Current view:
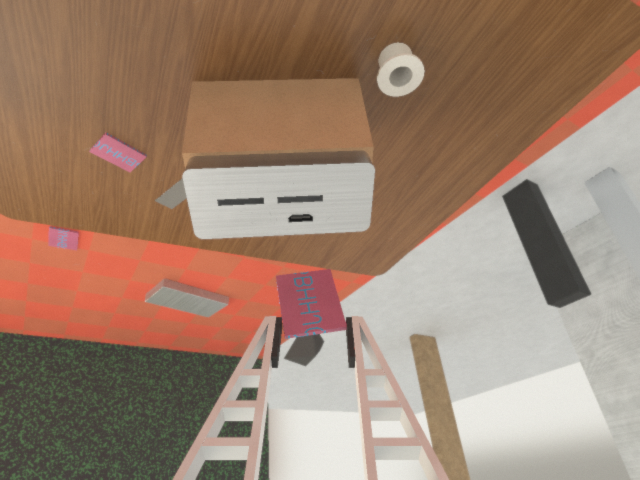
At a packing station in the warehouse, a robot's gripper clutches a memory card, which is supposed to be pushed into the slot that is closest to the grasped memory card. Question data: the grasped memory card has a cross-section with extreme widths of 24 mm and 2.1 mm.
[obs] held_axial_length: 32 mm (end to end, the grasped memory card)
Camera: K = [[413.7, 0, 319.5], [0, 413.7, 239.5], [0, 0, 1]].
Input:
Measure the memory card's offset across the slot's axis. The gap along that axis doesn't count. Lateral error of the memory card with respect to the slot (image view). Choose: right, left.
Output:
Left
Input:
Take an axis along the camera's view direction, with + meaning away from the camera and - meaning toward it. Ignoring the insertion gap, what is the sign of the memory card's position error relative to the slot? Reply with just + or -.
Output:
-
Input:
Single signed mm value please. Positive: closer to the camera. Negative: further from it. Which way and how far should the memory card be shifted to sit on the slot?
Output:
-2
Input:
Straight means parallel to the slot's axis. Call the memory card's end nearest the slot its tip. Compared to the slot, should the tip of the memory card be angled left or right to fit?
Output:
Right.
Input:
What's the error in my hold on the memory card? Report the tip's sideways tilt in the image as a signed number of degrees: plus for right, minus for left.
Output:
-5°
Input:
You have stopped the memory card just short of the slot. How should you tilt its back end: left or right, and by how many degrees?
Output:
Left, 5°
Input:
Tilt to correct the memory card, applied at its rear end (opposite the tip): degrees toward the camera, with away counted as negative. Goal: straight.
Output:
5°
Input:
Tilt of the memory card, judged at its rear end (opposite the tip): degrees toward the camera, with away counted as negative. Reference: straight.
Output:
-5°
